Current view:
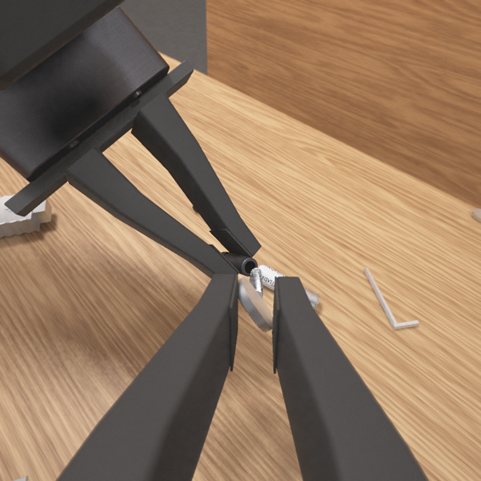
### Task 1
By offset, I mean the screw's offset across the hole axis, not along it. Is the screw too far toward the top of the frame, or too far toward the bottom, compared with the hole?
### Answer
Too far toward the bottom

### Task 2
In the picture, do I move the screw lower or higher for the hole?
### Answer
Move it higher in the picture.

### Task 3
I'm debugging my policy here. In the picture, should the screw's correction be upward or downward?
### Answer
Upward

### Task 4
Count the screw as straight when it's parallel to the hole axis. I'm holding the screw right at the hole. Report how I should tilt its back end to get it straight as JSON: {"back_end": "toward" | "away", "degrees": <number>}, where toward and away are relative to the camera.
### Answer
{"back_end": "away", "degrees": 30}

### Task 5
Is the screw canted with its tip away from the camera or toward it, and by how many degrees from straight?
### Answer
Tip away from the camera, 30°

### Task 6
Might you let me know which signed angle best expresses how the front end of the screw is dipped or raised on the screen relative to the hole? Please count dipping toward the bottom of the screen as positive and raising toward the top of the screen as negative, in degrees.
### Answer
-17°

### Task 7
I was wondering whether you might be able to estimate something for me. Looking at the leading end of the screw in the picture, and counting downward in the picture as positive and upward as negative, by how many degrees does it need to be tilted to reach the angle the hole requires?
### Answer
+17°

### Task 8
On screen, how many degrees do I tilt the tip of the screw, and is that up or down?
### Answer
17°, down
